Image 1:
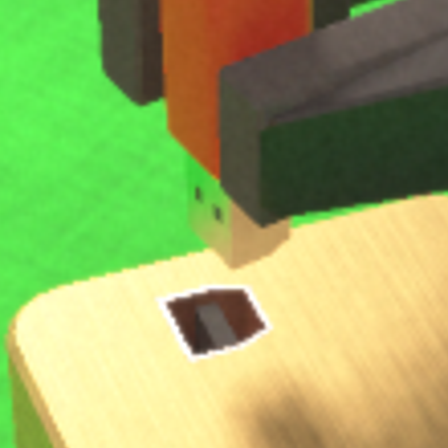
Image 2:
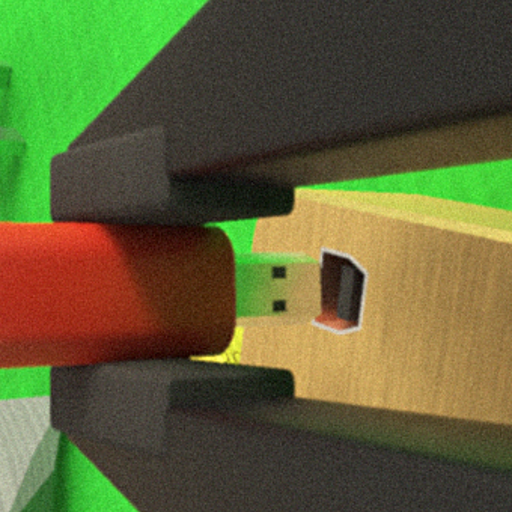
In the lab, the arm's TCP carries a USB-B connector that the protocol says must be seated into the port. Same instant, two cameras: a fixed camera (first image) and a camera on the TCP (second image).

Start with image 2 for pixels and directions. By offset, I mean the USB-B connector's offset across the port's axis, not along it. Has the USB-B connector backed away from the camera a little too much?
No
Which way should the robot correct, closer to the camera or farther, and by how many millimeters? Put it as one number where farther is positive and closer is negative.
+4 mm
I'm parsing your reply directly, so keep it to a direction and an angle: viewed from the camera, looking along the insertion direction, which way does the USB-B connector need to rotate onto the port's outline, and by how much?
clockwise 12°
